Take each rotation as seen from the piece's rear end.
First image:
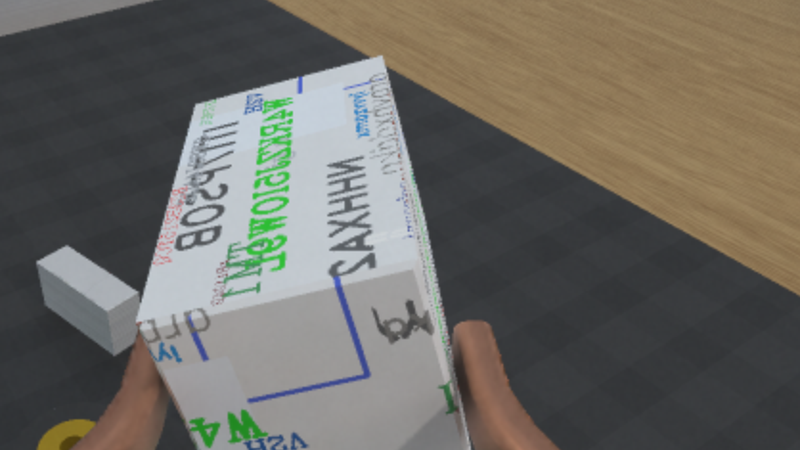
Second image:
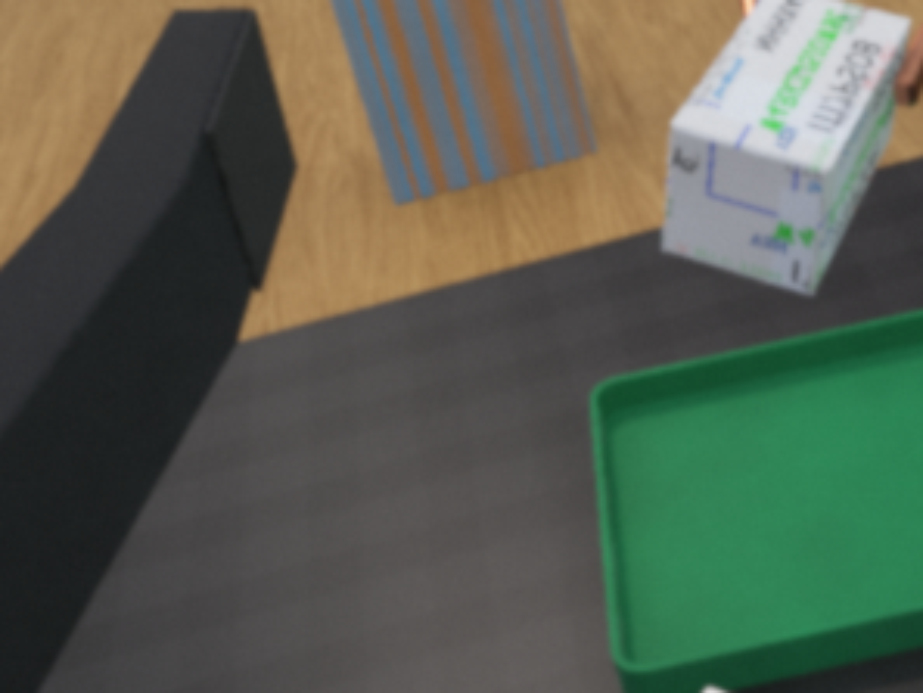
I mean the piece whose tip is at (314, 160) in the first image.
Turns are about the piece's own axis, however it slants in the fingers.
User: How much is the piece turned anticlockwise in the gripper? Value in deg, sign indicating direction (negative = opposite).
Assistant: 15.8

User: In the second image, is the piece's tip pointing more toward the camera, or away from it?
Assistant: toward
